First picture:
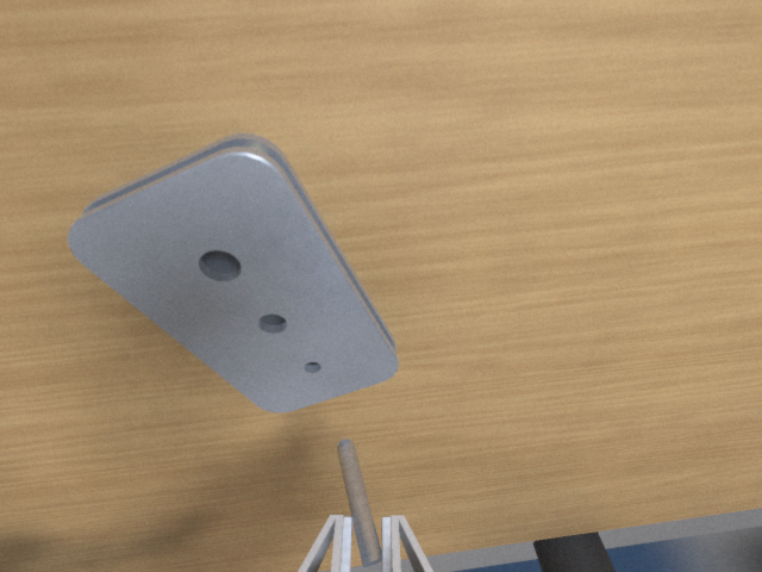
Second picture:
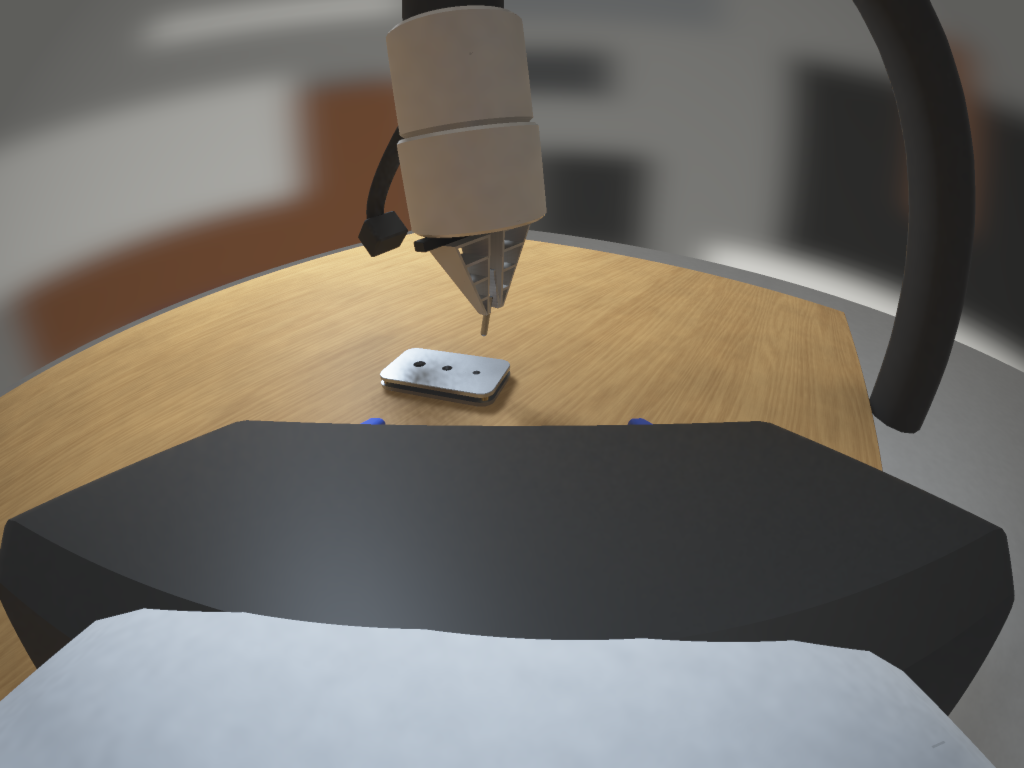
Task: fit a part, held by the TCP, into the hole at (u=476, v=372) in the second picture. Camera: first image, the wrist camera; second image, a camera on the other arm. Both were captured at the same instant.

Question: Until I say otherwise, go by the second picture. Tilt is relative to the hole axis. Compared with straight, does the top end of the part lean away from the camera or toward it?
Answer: away
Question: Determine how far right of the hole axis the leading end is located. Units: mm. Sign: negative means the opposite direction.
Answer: 5.6
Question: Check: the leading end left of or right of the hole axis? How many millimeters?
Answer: right, 5.6 mm
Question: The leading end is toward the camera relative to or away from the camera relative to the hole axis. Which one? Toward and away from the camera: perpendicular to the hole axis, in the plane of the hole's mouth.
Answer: away
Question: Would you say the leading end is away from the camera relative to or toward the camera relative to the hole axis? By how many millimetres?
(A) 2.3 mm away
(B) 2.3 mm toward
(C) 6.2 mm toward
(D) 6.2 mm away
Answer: D
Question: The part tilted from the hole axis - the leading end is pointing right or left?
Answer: left
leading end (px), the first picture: (344, 440)
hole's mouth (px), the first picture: (312, 367)
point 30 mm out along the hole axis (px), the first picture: (310, 470)
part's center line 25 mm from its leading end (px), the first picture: (370, 552)
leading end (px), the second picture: (483, 336)
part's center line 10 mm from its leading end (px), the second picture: (485, 321)
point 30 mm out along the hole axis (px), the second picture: (474, 330)
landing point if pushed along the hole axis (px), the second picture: (484, 367)
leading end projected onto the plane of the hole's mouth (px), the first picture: (340, 364)
